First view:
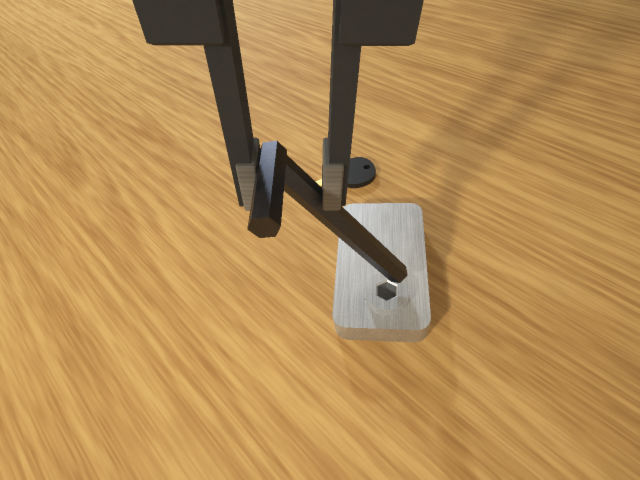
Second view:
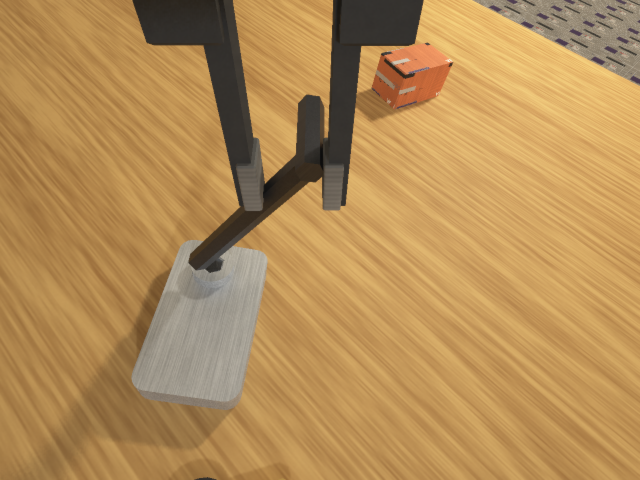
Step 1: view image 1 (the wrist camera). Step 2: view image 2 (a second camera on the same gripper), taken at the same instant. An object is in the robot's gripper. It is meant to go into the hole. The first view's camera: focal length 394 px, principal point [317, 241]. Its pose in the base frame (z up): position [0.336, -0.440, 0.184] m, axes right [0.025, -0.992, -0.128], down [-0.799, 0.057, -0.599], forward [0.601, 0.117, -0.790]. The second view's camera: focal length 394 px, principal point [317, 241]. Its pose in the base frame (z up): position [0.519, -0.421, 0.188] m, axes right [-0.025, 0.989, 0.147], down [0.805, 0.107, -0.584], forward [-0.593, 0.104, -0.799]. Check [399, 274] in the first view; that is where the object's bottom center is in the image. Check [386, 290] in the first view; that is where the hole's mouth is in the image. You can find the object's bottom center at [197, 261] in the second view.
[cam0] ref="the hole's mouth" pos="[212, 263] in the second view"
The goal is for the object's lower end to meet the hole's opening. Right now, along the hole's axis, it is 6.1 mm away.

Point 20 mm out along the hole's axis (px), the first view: [387, 264]
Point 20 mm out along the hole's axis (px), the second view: [209, 237]
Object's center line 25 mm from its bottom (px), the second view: [225, 237]
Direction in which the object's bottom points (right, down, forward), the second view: [-0.64, 0.43, 0.64]
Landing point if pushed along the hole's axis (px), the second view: [198, 269]
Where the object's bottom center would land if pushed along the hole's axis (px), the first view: [398, 282]
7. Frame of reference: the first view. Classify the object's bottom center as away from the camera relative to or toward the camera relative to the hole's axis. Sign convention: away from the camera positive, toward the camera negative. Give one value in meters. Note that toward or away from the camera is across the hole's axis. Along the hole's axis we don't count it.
0.004
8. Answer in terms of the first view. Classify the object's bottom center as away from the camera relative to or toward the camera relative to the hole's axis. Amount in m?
0.004 m away
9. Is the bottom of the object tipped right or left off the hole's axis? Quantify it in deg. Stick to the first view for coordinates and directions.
31° right
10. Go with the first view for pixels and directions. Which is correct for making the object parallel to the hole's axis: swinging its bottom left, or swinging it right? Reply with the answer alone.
Left
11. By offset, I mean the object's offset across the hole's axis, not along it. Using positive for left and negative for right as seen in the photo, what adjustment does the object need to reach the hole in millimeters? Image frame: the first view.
+5 mm
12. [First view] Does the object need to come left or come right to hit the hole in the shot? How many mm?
Left, 5 mm
